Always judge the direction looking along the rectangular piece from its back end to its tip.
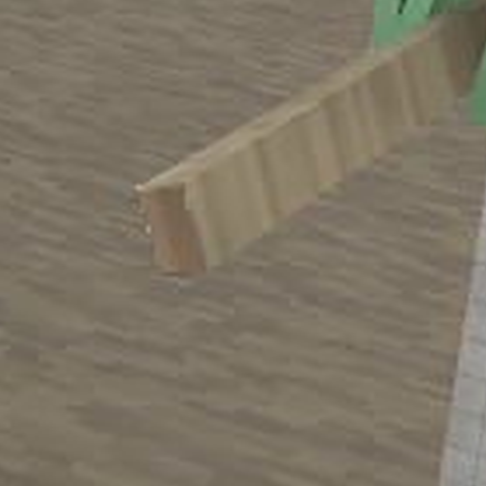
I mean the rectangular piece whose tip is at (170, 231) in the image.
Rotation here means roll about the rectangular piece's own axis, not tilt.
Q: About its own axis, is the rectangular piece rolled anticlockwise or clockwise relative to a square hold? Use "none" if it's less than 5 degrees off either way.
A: clockwise

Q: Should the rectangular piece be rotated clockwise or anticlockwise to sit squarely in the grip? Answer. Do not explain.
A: anticlockwise
